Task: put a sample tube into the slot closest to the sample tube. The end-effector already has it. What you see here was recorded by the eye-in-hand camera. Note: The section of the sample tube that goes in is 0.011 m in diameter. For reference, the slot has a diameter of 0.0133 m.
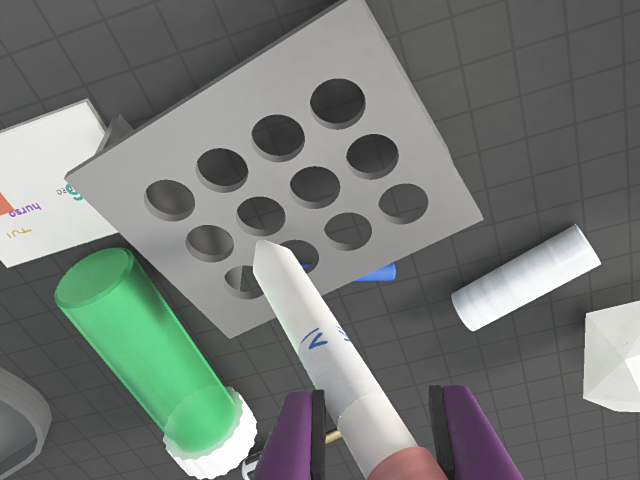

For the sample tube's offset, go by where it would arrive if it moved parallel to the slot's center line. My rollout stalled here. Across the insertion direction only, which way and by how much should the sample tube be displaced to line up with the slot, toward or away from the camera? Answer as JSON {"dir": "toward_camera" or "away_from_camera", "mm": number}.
{"dir": "toward_camera", "mm": 2.8}
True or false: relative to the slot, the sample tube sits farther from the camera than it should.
True
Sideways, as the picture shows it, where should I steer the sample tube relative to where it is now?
Further left
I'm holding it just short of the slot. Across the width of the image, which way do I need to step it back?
To the left.
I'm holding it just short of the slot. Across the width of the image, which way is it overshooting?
To the right.
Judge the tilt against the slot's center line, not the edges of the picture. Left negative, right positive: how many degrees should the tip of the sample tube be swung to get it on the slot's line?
21°
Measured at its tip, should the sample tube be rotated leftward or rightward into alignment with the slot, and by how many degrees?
Rightward, 21°
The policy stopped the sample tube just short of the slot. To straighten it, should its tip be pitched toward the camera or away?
Its tip should be pitched toward the camera.
